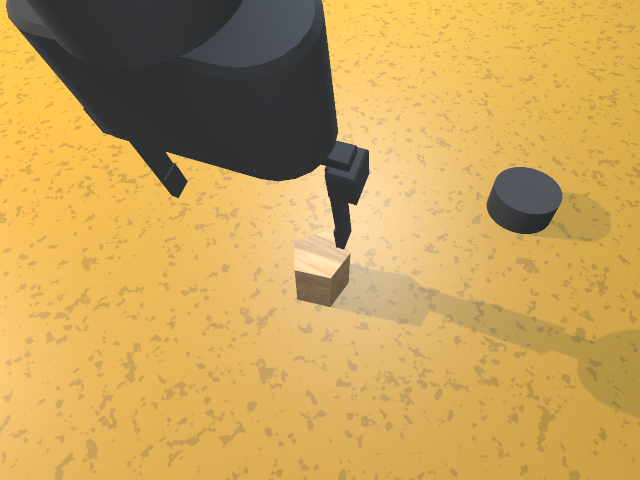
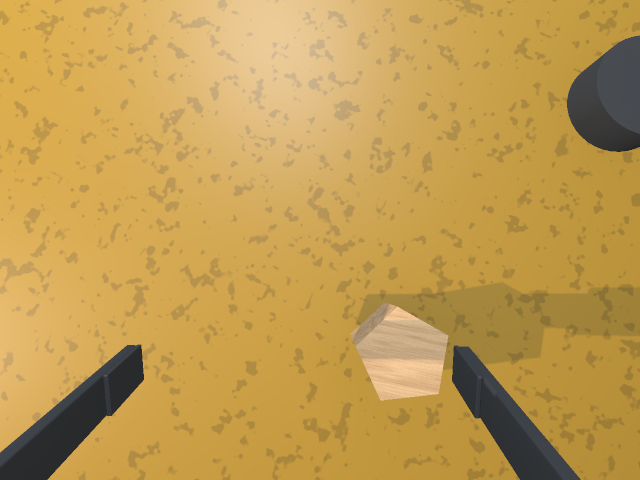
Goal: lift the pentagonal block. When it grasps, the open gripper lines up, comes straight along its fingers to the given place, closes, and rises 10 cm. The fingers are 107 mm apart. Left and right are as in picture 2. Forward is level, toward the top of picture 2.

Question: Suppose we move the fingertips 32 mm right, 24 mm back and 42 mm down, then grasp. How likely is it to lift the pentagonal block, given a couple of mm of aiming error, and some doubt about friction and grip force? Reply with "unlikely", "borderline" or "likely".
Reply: unlikely

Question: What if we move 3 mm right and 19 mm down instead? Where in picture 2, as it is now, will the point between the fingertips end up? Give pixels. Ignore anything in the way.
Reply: (307, 352)

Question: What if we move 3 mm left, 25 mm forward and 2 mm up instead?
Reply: (287, 289)

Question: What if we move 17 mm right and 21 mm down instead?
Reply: (344, 351)

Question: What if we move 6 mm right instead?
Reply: (314, 361)

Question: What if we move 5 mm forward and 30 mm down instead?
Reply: (302, 335)

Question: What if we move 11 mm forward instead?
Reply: (297, 331)

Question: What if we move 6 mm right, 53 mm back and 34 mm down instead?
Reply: (316, 476)

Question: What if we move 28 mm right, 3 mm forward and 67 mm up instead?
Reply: (430, 423)
